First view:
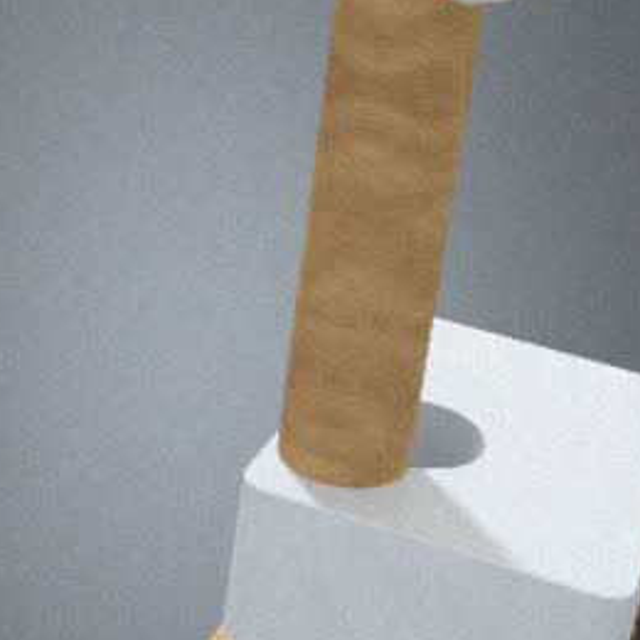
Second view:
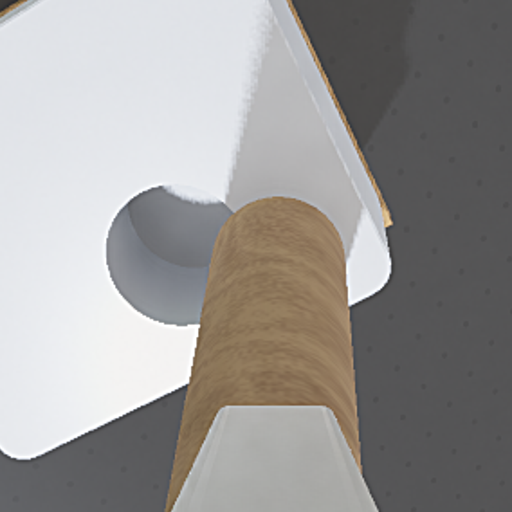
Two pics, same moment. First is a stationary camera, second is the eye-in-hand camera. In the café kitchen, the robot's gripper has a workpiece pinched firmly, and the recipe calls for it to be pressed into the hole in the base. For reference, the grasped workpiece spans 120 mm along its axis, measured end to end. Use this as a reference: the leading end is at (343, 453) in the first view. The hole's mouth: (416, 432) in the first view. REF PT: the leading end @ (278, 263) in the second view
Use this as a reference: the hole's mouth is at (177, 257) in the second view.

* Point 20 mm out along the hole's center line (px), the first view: (433, 341)
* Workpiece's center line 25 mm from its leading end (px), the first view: (361, 333)
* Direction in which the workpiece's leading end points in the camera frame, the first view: [-0.14, 0.94, 0.30]
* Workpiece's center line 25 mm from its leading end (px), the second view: (275, 317)
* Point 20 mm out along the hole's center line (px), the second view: (167, 297)
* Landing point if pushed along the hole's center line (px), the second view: (278, 262)
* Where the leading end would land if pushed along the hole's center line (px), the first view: (343, 455)
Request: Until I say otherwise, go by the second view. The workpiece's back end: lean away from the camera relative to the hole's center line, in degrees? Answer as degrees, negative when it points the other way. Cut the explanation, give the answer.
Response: 1.4
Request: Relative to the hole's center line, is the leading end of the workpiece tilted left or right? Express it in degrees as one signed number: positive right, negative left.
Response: -0.2
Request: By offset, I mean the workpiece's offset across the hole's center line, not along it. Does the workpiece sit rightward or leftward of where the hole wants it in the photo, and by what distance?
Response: Rightward, 19.2 mm
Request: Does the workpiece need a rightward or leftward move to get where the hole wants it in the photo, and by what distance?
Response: Leftward, 19.2 mm
